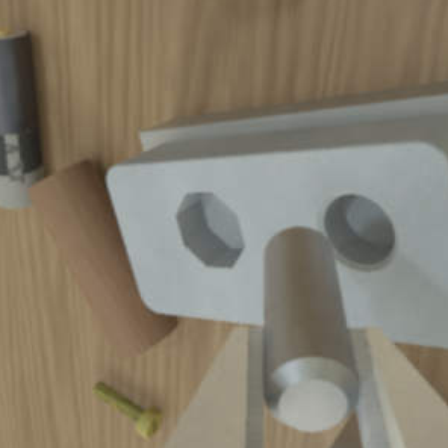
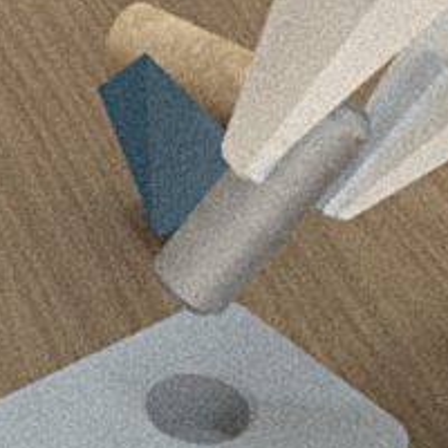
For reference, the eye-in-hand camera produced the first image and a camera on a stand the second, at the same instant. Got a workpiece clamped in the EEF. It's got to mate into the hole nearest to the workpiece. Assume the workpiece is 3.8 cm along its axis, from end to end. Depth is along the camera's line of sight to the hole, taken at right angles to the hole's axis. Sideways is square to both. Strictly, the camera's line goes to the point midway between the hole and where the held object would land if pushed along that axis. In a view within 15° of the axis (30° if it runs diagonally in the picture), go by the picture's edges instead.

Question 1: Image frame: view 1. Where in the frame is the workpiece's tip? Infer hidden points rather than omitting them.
(298,250)
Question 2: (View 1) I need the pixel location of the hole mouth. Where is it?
(356,232)
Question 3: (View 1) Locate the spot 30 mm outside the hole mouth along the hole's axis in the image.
(287,301)
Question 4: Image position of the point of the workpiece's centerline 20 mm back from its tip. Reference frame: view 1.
(304,319)
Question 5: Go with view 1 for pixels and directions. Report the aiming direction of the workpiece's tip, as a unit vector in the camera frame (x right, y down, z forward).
[0.00, -0.36, 0.93]
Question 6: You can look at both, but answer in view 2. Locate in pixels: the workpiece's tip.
(181,294)
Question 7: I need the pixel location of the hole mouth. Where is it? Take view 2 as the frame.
(197,403)
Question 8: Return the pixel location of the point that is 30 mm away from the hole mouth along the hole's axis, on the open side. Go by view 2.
(224,256)
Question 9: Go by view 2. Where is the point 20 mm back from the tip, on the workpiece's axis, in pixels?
(264,195)
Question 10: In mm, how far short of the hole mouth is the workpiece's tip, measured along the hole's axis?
20 mm
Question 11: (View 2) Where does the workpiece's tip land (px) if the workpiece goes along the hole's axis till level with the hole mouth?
(166,389)
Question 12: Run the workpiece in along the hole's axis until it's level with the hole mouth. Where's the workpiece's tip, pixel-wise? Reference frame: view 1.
(342,209)
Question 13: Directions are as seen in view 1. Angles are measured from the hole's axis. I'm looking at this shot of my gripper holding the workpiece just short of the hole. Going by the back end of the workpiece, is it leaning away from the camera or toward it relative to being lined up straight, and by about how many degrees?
Toward the camera, 19°
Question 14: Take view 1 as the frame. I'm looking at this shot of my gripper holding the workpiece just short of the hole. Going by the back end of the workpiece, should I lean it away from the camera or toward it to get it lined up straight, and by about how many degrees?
Away from the camera, 19°
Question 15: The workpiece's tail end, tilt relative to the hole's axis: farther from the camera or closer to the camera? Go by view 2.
Farther
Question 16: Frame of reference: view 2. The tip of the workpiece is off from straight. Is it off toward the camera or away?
toward
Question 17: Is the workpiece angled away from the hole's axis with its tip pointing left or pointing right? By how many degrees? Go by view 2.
29° left
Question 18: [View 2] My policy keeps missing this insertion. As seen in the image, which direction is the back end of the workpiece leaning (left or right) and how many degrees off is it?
Right, 29 degrees
